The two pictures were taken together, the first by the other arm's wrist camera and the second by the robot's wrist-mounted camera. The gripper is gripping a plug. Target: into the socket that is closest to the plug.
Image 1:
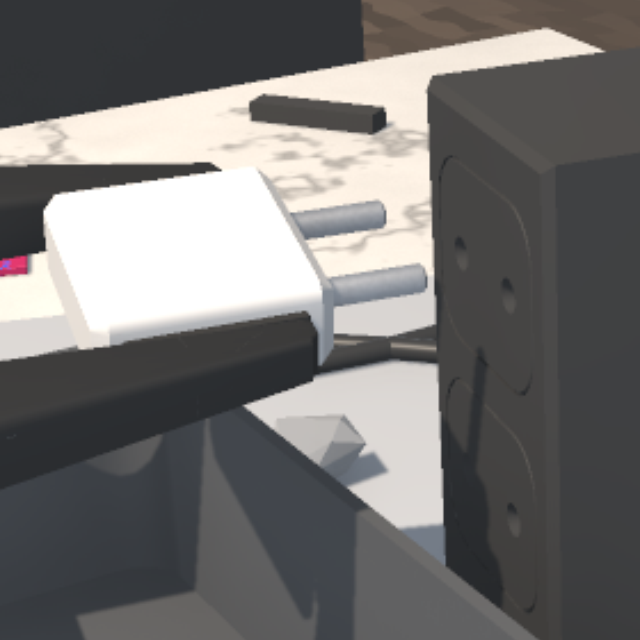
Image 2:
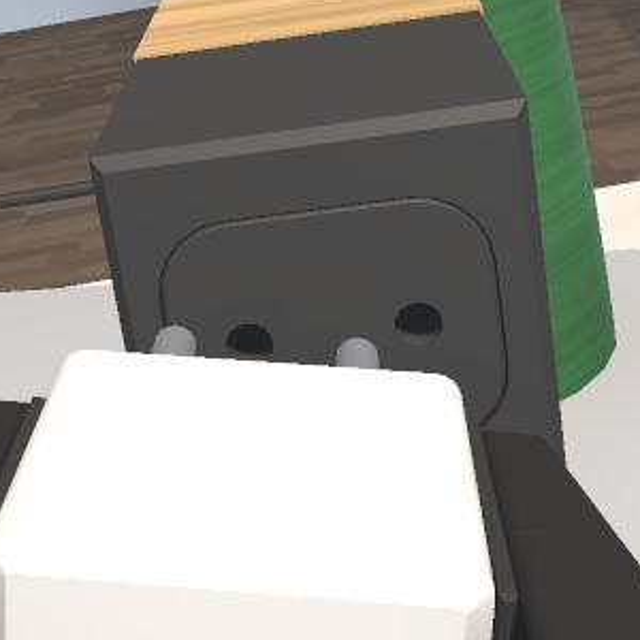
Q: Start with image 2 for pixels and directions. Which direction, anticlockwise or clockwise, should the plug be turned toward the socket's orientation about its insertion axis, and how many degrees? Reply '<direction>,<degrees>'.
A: anticlockwise,11.3
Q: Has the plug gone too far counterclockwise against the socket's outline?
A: No
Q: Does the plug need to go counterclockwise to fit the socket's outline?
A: Yes
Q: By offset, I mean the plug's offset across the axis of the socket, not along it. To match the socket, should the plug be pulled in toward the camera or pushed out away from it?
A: Pushed out
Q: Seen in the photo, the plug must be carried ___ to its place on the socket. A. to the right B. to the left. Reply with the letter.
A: A
